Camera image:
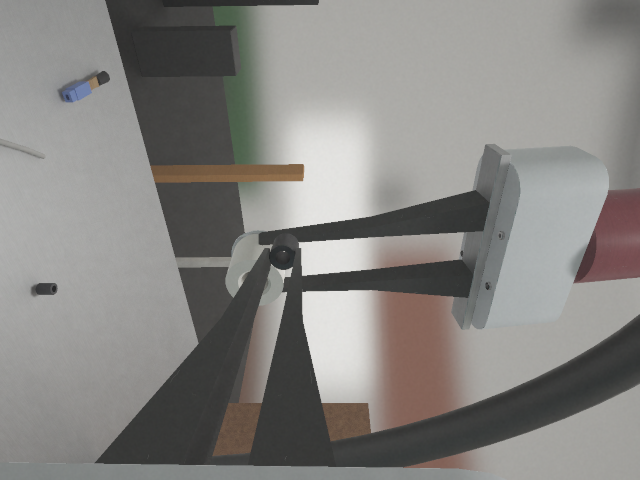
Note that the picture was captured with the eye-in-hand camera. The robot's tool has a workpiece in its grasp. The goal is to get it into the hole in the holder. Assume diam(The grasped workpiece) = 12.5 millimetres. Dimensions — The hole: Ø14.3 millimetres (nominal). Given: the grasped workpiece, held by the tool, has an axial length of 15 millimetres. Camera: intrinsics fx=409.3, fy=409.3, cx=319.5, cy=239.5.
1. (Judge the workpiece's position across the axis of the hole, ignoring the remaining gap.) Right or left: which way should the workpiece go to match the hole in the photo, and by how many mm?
Left, 12.5 mm
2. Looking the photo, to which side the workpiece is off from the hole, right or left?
Right
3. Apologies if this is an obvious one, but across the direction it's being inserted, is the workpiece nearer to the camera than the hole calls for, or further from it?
nearer
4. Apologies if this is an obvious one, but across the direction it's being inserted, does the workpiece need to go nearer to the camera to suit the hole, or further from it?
further
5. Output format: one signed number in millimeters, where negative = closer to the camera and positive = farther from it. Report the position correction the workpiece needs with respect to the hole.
27.9
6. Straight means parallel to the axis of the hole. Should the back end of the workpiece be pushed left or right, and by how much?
Right, 4°
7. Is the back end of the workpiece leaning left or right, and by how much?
Left, 4°
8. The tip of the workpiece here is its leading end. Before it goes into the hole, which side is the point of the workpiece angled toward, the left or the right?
It's angled toward the right.
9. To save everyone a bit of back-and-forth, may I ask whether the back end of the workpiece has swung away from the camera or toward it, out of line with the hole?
Toward
